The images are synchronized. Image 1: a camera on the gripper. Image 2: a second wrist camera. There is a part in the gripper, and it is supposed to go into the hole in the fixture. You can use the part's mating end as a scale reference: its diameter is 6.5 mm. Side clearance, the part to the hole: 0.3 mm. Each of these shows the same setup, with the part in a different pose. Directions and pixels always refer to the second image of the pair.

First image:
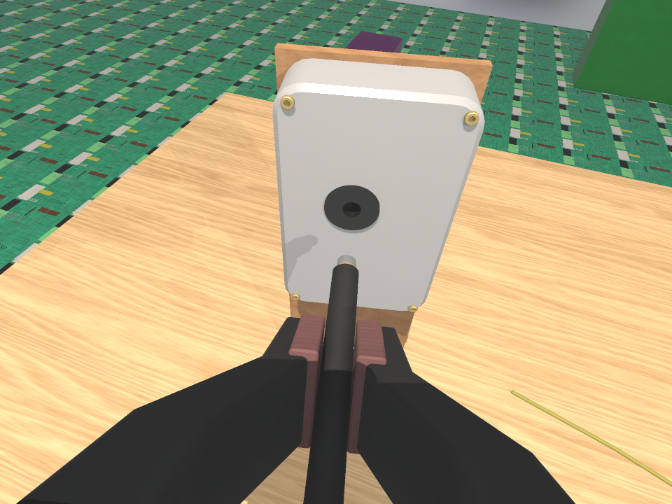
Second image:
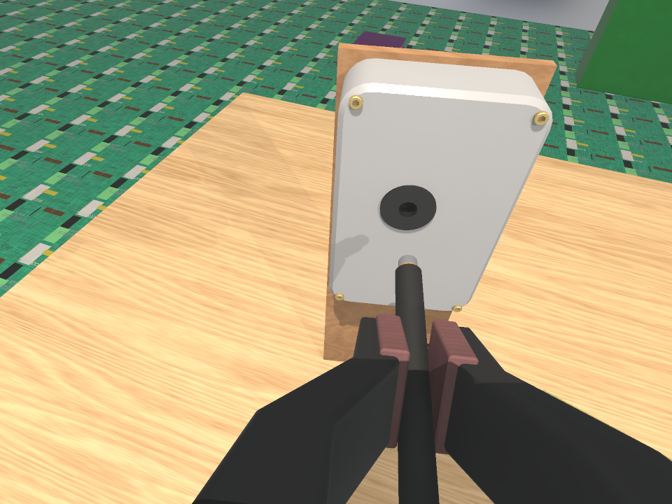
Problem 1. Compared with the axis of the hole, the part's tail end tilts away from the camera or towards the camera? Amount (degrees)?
0°
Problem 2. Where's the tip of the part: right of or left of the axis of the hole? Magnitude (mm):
1 mm left
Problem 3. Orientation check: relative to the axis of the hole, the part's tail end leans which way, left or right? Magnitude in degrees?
0°
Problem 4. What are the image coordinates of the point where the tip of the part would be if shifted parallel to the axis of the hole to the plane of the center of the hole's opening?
[405, 219]

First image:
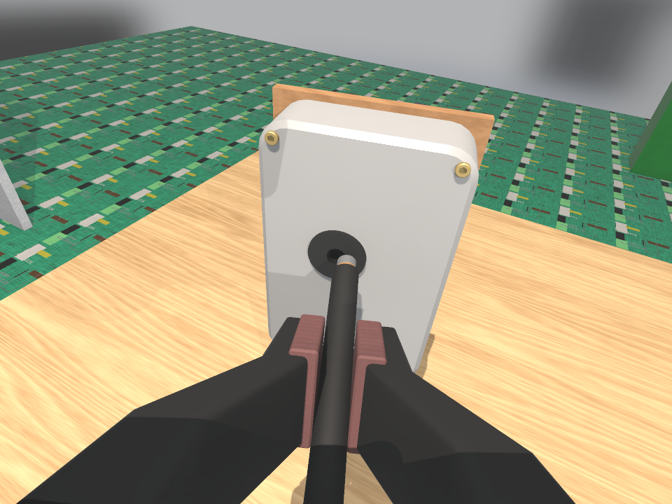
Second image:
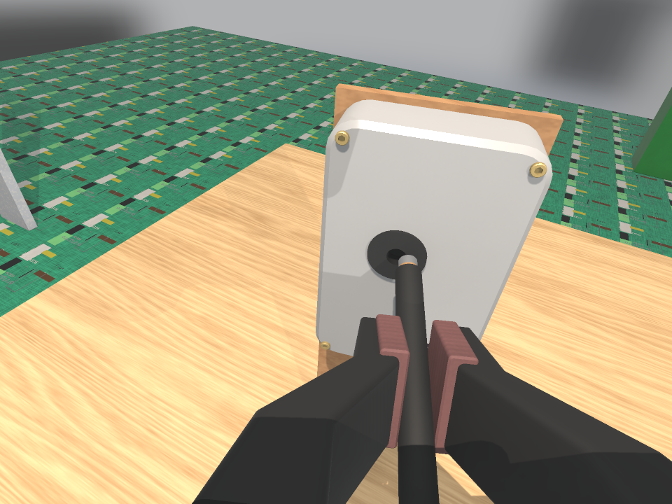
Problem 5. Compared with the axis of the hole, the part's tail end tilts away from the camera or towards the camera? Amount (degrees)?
8° away
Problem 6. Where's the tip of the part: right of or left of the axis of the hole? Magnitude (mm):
4 mm right
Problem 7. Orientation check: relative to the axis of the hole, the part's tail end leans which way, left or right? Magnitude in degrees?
9° right
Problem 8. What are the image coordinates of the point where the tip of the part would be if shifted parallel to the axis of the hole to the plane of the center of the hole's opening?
[408, 258]

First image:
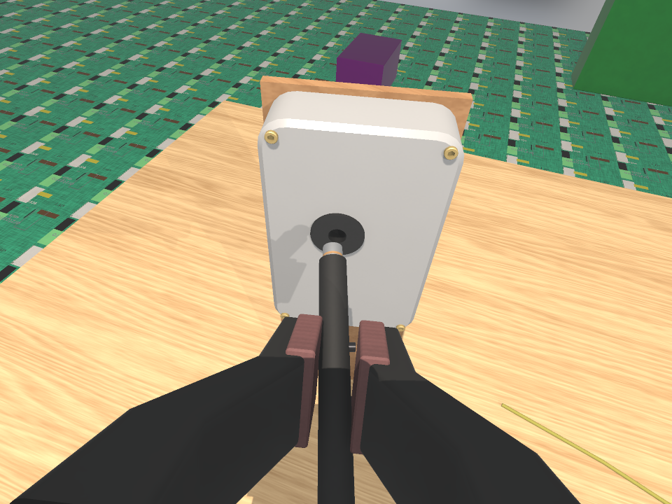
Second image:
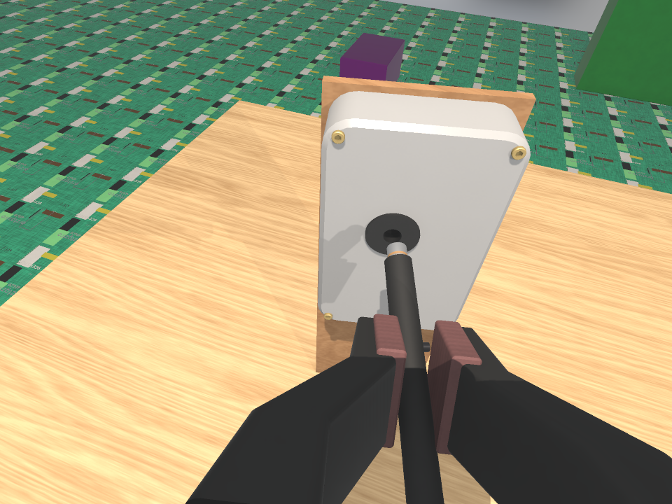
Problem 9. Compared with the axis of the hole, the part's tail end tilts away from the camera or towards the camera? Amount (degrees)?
13° away
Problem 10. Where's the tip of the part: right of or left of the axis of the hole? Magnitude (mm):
1 mm right
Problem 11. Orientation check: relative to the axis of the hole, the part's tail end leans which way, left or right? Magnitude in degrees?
4° right
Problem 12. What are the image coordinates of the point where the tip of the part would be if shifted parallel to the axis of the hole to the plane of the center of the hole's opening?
[395, 211]

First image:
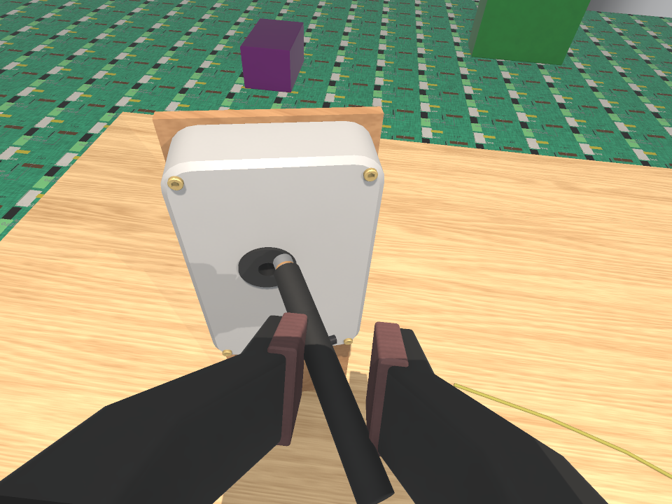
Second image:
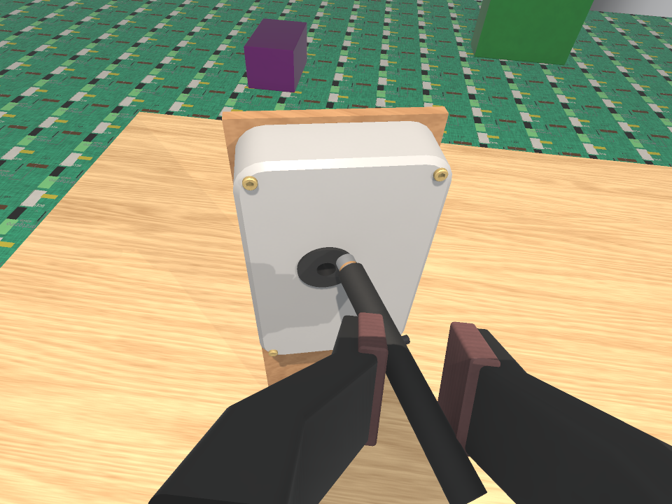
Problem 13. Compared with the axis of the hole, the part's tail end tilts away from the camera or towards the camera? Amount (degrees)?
4° away
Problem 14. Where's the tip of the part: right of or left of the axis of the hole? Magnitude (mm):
7 mm right
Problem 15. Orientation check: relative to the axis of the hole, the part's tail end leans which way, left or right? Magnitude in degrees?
13° right
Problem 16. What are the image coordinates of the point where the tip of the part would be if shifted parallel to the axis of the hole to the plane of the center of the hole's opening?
[342, 250]

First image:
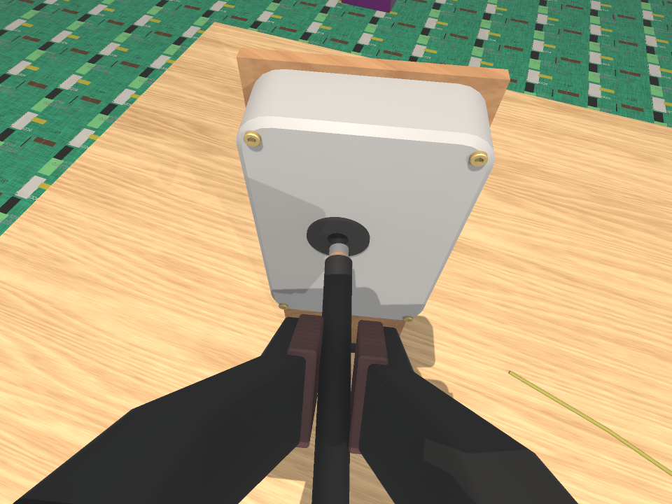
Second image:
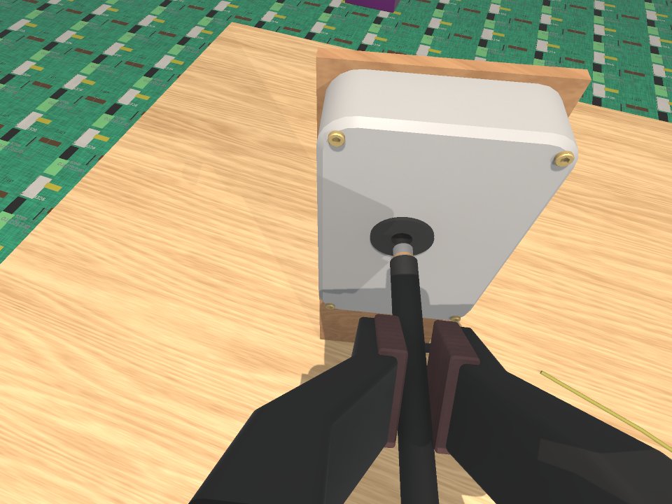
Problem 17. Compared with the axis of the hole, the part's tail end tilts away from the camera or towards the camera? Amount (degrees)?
1° away
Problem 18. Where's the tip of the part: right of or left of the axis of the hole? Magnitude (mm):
0 mm
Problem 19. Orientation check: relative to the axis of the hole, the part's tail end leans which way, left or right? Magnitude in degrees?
4° right
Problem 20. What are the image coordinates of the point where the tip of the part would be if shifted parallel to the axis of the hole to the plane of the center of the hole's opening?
[402, 243]
